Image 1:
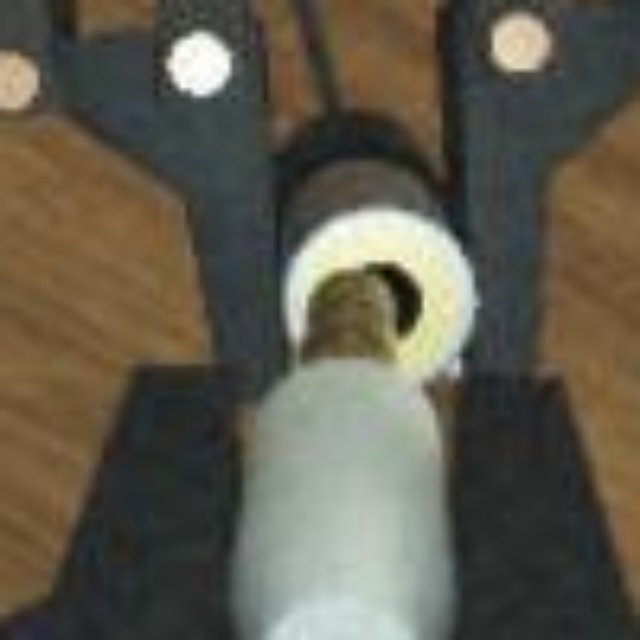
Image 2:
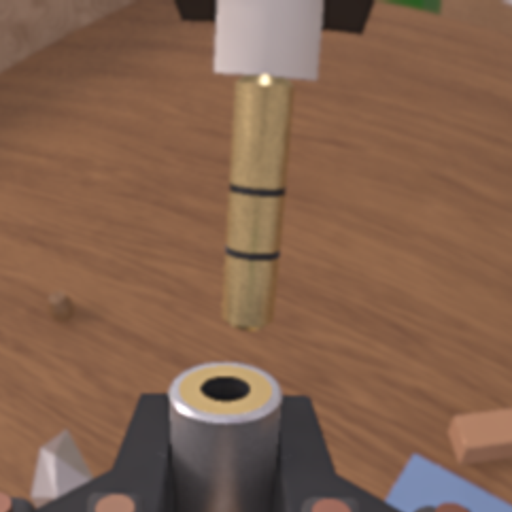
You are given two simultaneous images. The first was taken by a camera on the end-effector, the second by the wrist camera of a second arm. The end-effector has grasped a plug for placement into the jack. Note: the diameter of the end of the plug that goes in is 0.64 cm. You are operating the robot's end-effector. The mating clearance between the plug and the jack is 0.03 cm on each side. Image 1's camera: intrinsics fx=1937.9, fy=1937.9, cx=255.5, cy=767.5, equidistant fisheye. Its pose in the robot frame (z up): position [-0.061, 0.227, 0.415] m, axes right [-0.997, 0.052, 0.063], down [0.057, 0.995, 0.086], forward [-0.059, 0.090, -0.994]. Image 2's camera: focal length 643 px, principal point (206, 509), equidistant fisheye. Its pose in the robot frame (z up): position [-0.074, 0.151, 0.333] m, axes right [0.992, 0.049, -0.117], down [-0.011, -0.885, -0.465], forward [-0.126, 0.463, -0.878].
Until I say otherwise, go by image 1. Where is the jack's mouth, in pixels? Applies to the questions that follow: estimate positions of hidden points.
(379, 303)
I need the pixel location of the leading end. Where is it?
(349, 306)
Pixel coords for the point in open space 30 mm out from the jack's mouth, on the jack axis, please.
(402, 397)
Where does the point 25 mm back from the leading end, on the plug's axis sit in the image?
(347, 418)
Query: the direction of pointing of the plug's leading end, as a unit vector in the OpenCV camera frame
[0.05, -0.49, 0.87]
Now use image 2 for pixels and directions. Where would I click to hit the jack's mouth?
(225, 388)
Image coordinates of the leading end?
(247, 324)
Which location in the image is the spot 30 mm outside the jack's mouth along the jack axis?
(228, 166)
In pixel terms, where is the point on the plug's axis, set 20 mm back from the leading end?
(259, 162)
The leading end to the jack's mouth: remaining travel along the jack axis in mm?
10.8 mm
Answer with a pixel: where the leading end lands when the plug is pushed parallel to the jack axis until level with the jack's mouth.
(244, 397)
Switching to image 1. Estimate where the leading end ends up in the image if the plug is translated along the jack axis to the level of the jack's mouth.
(345, 279)
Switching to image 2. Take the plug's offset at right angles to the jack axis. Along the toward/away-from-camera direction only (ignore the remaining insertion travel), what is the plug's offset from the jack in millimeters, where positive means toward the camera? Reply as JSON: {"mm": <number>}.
{"mm": 2.1}
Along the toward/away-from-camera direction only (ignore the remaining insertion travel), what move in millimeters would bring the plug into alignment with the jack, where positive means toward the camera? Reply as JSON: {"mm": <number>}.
{"mm": -2.1}
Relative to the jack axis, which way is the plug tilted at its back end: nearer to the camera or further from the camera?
Further
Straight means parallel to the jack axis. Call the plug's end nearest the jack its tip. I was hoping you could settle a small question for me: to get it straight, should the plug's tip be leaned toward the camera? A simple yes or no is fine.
No
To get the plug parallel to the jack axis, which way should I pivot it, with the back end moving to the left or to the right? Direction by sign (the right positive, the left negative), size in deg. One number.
-2.5
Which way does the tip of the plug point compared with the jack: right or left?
Left
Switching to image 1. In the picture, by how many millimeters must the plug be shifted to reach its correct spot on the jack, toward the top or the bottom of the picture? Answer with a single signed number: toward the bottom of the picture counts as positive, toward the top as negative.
+1.9 mm
